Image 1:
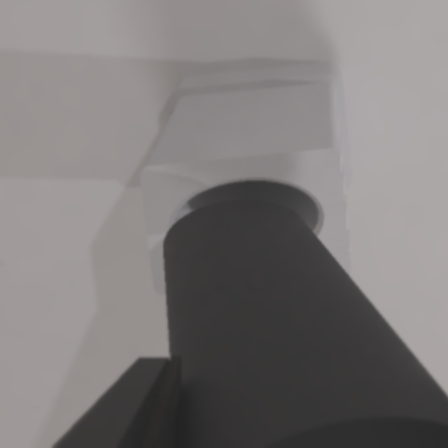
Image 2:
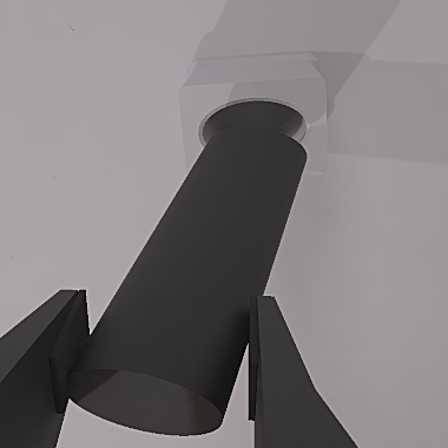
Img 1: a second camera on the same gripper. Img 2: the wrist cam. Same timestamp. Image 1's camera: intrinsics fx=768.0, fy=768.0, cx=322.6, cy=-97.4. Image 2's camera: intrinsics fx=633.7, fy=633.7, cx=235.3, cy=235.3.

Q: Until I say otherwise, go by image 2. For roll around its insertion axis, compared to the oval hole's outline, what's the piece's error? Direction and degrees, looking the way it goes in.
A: Clockwise 6°
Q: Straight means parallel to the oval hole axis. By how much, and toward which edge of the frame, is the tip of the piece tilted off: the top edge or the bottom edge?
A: 14° toward the top edge
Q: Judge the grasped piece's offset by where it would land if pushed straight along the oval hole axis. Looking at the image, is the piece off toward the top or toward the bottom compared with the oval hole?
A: It's off toward the bottom of the image.
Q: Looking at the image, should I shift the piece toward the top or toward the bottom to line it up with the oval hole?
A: Shift it toward the top of the image.
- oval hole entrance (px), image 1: (246, 222)
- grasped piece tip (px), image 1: (236, 239)
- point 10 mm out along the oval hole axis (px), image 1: (241, 250)
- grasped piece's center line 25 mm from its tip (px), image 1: (255, 284)
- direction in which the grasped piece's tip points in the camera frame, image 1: [-0.22, 0.16, 0.96]
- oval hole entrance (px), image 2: (254, 131)
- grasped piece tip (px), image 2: (256, 151)
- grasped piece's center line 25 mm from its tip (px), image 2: (231, 205)
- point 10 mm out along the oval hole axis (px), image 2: (254, 140)
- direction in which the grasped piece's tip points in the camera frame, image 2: [0.24, -0.57, 0.79]
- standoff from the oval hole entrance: 11 mm
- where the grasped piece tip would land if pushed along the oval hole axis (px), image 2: (256, 141)
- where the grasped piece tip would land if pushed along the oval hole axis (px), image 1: (242, 208)
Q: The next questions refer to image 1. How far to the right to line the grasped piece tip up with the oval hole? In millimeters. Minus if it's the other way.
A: 1
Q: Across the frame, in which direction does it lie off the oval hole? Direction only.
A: left
